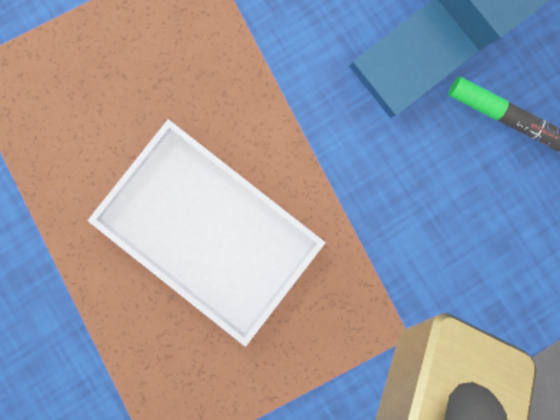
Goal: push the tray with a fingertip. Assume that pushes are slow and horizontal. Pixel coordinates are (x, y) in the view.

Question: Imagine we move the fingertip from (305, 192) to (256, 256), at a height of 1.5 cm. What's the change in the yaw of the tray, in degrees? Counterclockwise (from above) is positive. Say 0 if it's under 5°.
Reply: -21
